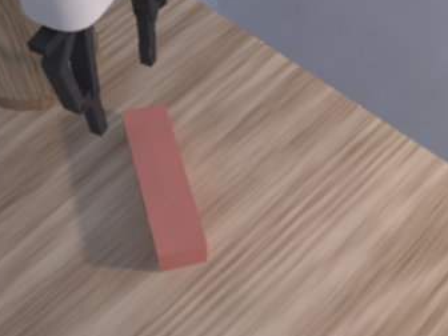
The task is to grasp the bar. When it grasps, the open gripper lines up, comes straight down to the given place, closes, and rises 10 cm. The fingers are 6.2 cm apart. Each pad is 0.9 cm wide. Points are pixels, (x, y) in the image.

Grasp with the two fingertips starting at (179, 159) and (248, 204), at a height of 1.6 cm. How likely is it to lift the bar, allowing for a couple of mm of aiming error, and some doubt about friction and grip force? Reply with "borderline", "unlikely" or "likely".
unlikely
